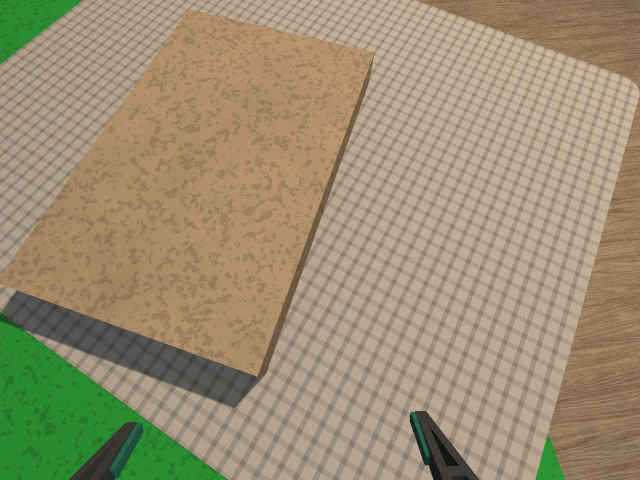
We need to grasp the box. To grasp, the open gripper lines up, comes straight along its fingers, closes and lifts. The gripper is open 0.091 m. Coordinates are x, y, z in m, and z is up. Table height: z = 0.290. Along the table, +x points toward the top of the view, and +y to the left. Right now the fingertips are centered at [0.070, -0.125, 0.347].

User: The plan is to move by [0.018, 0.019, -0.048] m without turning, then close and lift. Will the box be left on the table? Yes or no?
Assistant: Yes
